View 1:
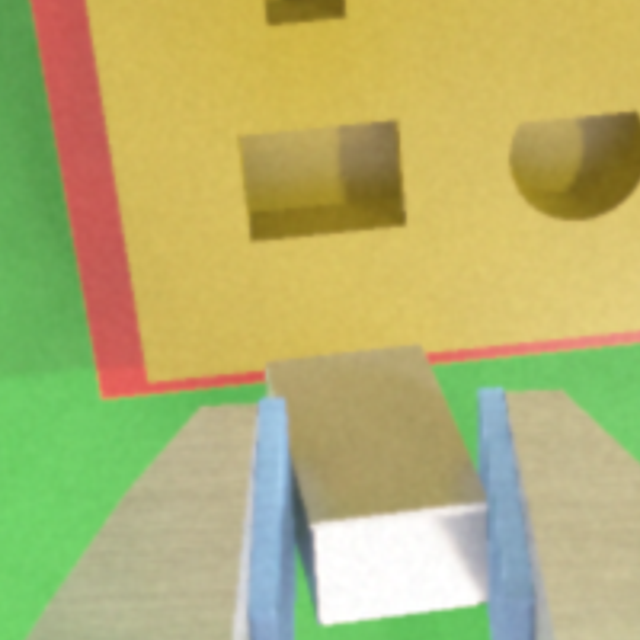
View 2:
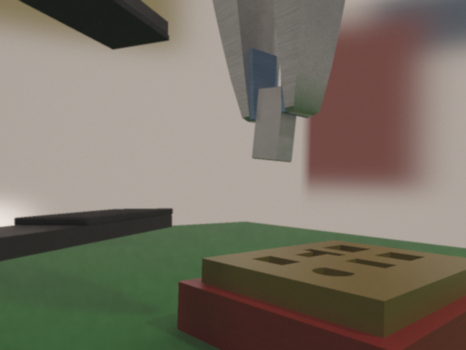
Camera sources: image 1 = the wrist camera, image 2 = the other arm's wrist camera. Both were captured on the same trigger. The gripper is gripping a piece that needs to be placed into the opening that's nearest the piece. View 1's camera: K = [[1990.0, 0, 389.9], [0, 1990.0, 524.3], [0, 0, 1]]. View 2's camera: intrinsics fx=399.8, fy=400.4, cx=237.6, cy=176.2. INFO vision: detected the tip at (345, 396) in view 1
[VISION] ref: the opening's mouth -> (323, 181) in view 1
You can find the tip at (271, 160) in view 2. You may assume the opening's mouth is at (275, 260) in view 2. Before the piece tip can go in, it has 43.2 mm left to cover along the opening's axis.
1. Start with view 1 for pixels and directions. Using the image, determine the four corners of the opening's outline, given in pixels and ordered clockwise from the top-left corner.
(237, 136), (398, 119), (406, 226), (250, 242)

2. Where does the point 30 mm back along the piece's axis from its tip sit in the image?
(402, 562)

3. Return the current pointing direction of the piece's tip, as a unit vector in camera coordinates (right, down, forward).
[-0.17, -0.51, 0.84]

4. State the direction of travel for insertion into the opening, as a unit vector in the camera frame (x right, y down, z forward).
[-0.08, -0.53, 0.85]

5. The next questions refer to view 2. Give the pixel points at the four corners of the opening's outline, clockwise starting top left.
(250, 258), (270, 255), (301, 261), (282, 265)

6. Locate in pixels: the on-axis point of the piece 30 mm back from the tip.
(278, 90)

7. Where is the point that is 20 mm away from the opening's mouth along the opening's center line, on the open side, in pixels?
(276, 214)

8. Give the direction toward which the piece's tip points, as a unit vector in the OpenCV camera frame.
[-0.10, 0.99, 0.04]

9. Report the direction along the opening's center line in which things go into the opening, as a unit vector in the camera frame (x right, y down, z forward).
[-0.03, 1.00, -0.02]

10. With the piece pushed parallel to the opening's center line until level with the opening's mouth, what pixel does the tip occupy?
(268, 261)

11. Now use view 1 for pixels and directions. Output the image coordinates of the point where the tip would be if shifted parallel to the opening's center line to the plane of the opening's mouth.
(323, 215)

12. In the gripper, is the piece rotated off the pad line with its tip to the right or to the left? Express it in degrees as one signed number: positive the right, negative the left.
-9

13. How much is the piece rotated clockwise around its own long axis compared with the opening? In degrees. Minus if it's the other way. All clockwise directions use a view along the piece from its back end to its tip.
2

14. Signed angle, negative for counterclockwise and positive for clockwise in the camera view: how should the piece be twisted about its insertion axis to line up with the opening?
-2°

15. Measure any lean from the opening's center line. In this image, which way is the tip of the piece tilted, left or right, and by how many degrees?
Left, 6 degrees

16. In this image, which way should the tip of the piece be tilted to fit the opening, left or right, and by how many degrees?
Right, 6 degrees

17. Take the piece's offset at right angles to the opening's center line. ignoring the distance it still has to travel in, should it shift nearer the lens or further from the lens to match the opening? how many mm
nearer the lens, 4.0 mm

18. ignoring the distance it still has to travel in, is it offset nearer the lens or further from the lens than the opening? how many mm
further from the lens, 4.0 mm
